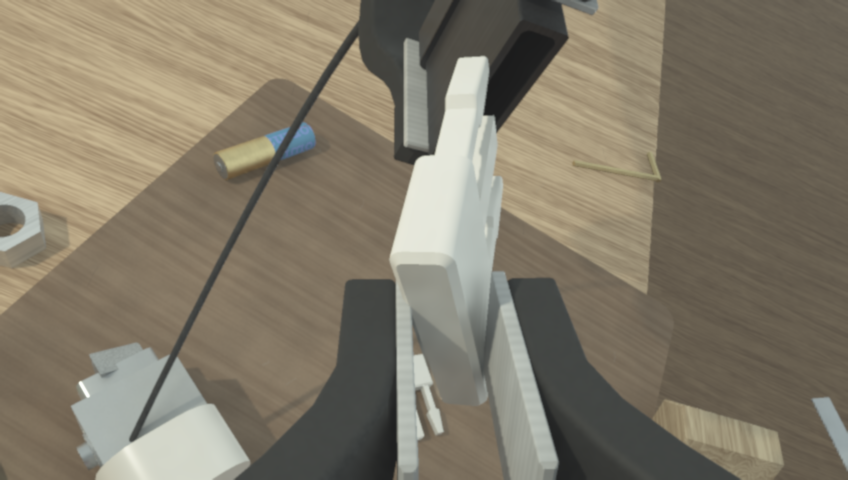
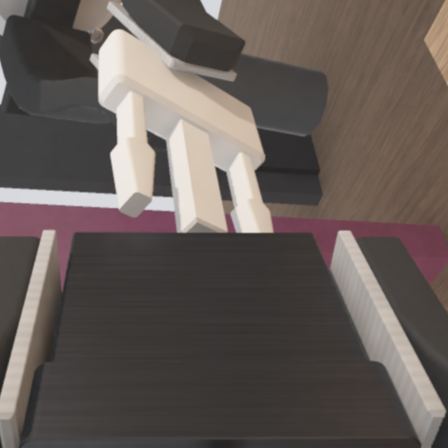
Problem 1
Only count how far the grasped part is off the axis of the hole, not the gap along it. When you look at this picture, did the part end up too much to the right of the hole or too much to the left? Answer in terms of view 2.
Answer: right

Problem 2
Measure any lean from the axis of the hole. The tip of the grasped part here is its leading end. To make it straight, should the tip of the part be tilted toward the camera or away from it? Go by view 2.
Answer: The tip should be tilted 13° toward the camera.

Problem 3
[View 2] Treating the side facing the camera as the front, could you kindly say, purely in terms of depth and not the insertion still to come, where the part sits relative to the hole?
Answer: In front of it

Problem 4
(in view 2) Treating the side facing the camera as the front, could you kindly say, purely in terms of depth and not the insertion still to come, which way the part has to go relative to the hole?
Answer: Toward the back
